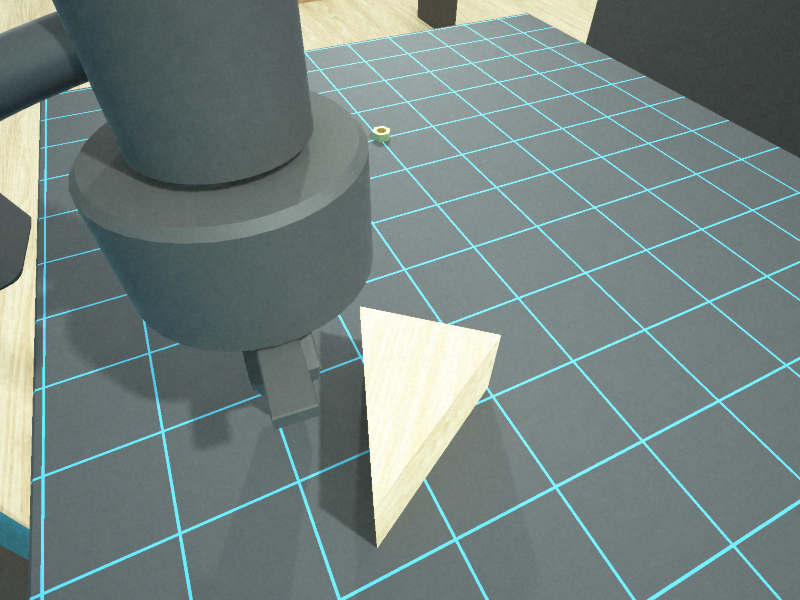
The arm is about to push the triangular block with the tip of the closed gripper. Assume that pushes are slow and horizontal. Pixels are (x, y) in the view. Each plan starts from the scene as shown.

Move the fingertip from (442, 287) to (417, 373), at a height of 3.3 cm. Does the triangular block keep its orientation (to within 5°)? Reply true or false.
true

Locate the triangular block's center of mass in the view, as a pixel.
(412, 398)

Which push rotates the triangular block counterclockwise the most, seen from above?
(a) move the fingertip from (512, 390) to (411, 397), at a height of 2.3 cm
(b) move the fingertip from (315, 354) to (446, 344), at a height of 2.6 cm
(a)
